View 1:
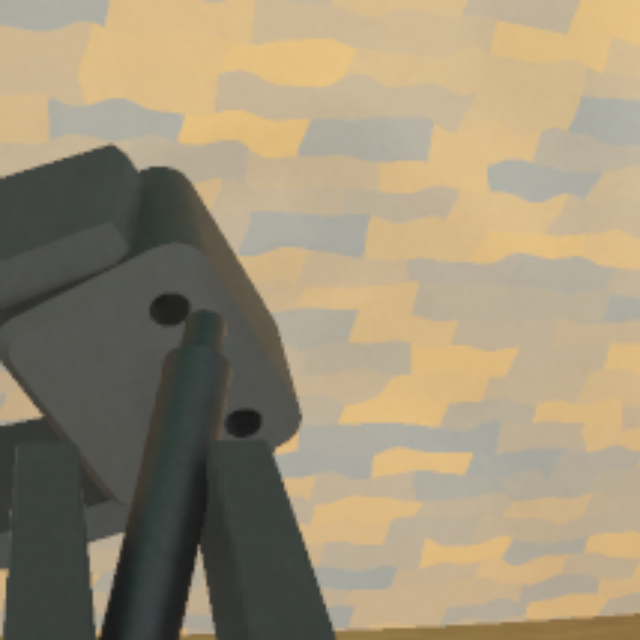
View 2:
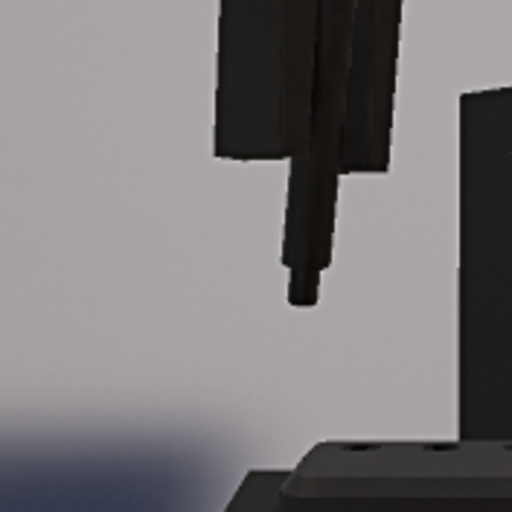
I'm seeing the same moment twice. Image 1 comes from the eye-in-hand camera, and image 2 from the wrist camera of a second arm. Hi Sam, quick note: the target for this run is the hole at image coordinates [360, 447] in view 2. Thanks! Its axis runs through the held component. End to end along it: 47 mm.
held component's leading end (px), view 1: [206, 322]
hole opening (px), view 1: [169, 310]
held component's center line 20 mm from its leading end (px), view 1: [172, 487]
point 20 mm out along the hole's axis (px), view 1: [187, 420]
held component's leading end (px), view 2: [302, 301]
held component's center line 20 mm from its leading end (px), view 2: [315, 161]
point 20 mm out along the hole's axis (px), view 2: [363, 286]
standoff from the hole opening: 17.8 mm
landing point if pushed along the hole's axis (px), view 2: [298, 438]
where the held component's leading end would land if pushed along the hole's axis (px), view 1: [186, 230]

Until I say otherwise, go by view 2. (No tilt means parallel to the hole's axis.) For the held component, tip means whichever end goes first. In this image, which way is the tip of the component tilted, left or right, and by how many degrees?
Left, 4 degrees

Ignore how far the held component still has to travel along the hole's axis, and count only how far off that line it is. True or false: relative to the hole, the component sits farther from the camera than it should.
True

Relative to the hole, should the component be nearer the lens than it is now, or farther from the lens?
Nearer

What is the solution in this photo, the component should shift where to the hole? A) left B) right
B

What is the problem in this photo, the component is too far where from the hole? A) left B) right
A

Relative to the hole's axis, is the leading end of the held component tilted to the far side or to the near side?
far side

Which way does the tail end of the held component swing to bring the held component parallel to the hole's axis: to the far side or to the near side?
far side

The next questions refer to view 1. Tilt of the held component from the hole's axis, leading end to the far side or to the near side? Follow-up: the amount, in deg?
near side, 13 degrees

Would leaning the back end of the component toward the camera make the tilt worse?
No
